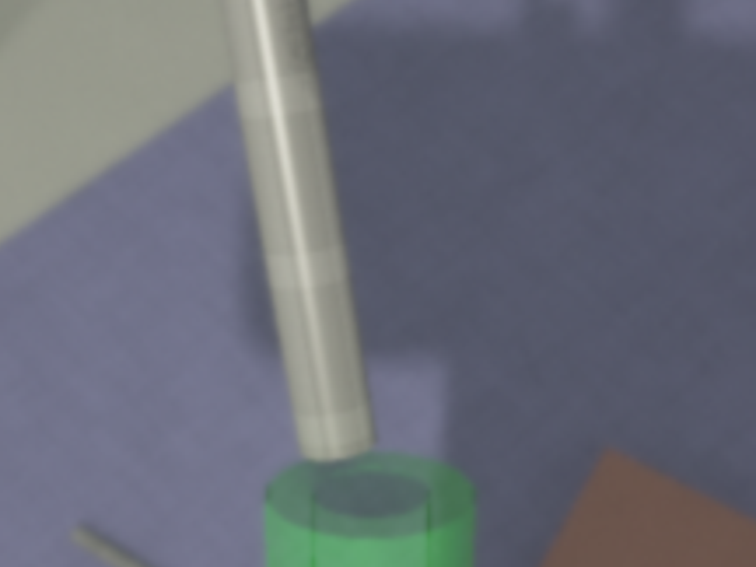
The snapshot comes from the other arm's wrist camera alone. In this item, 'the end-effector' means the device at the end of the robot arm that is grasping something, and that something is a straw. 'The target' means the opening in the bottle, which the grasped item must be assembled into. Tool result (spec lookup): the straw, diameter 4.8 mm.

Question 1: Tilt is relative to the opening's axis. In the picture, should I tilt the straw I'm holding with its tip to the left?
Yes
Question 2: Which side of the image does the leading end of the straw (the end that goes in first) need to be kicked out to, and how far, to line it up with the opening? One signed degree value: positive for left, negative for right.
9°
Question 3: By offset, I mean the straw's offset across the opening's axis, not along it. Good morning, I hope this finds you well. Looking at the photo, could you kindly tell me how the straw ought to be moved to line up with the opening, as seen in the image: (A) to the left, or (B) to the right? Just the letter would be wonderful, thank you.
B
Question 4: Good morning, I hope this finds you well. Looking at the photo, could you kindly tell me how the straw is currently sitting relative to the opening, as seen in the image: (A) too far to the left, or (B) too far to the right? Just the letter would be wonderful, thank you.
A
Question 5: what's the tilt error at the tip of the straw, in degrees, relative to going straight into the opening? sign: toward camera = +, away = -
+3°
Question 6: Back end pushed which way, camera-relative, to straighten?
Toward the camera.
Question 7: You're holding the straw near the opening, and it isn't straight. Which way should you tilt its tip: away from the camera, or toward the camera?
away
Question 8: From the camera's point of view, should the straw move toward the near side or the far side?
Toward the near side.
